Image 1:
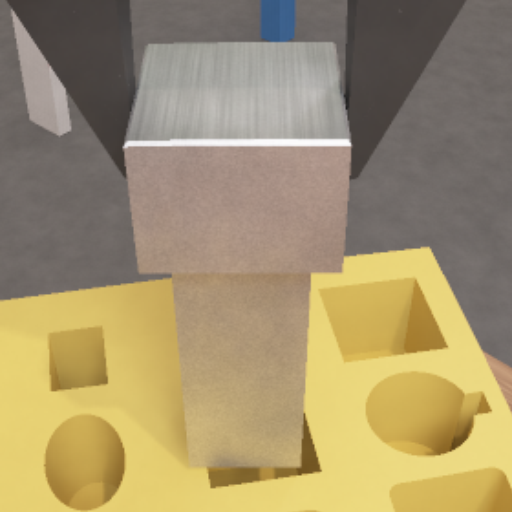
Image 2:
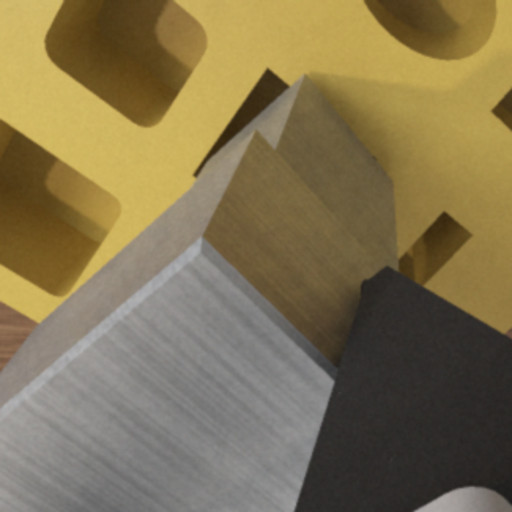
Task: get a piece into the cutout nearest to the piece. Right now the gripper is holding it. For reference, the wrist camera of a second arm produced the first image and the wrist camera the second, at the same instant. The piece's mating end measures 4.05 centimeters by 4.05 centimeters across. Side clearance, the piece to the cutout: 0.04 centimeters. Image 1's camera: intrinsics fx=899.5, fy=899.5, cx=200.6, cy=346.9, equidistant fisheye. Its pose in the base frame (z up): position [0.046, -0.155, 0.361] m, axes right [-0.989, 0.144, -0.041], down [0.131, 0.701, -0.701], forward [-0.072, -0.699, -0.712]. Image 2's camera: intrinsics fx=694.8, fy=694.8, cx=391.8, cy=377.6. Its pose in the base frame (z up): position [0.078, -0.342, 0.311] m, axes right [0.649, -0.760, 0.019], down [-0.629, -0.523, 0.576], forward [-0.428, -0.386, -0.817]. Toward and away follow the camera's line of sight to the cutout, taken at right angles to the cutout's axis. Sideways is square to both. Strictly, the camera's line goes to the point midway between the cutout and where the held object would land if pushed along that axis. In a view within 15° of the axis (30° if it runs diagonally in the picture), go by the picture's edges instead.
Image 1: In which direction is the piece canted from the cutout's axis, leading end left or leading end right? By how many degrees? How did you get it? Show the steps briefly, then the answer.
Leading end at x=245, y=426
50 mm back along its center line: x=244, y=333
If it were straight, that would be at x=245, y=332
The difference has a component of 0.8 px left
At about 2.95 px/mm, that's 0.8 / 2.95 = 0.3 mm
Its tail end leans asin(0.3 / 50) = 0° that way
=> 0°

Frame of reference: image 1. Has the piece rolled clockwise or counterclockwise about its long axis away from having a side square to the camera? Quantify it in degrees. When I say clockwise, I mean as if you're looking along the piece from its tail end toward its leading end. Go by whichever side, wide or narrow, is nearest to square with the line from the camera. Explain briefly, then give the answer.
Across its leading end, its midline runs from x=195, y=426 to x=295, y=426
Square to the camera, that would run from x=195, y=427 to x=295, y=425
So it's rolled about 2° clockwise
=> 2° clockwise

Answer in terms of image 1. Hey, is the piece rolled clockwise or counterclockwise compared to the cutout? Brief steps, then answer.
Across its leading end, its midline runs from x=195, y=426 to x=295, y=426
Matched to the cutout, that would run from x=196, y=433 to x=294, y=419
So it's rolled about 11° clockwise
=> clockwise

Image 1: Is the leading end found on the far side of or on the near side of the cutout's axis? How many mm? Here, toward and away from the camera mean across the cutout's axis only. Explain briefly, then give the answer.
Image 1: leading end at x=245, y=426, cutout at x=256, y=436
Image 2: leading end at x=301, y=170, cutout at x=284, y=167
Let g be the gap along the axis, d the offset away from image 1's camera, and s the offset to the right in image 1
s ≈ -4.0 mm
In image 1 it looks 3.9 mm out along the axis: 0.63 g + 0.78 d + 0.01 s = 3.9
In image 2 it looks 5.2 mm across the axis (right is positive): 0.88 d - 0.47 s = 5.2
Solving: g = 1.6 mm, d = 3.8 mm
=> 3.8 mm to the far side

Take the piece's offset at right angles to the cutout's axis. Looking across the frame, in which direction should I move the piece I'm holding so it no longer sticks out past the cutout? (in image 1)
To the right.

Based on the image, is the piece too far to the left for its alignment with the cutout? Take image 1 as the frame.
Yes
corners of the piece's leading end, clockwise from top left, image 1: x=198, y=388, x=294, y=389, x=296, y=466, x=193, y=466
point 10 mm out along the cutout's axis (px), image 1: x=256, y=420
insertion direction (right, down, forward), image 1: [0.04, 0.70, 0.71]
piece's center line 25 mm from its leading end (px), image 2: x=293, y=199
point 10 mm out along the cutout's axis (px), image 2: x=280, y=178
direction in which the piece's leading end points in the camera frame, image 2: [-0.02, -0.57, 0.82]
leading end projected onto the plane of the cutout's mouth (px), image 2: x=302, y=168
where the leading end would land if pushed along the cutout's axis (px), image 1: x=245, y=429
